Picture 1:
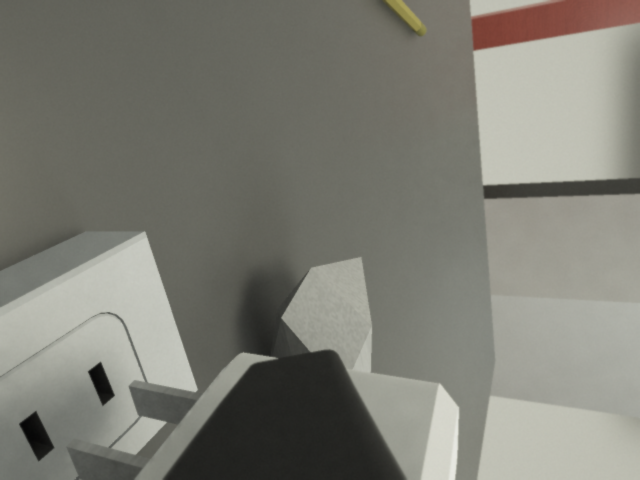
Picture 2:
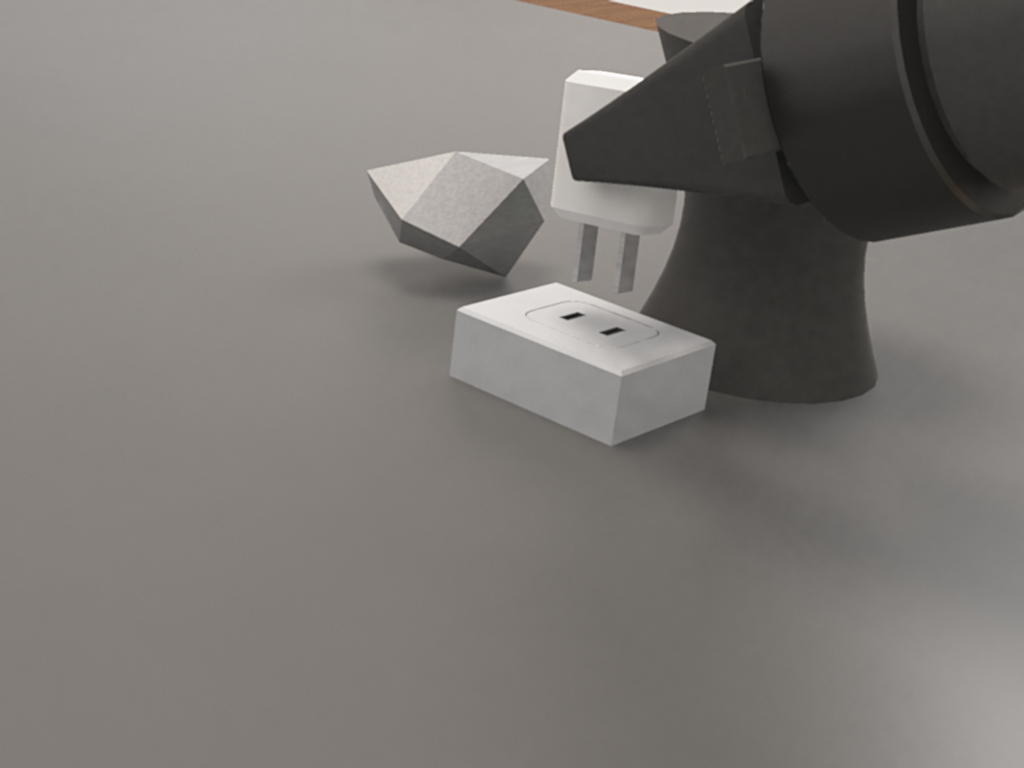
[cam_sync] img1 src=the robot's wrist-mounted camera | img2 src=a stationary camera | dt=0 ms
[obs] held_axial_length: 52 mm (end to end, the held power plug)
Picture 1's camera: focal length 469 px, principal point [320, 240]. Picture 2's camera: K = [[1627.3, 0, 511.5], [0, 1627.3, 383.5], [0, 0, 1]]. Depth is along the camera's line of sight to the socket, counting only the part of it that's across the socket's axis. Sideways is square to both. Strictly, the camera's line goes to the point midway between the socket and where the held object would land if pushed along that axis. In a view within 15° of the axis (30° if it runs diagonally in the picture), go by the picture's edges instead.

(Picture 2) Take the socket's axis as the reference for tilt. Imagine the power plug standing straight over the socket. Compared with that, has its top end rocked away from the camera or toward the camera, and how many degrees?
Away from the camera, 7.1 degrees.

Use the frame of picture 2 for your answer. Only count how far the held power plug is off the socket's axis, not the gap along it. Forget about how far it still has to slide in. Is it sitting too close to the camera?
Yes

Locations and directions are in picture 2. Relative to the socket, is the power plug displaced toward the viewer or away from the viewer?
Toward the viewer

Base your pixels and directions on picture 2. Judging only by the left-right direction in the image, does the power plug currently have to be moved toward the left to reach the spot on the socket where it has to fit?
Yes
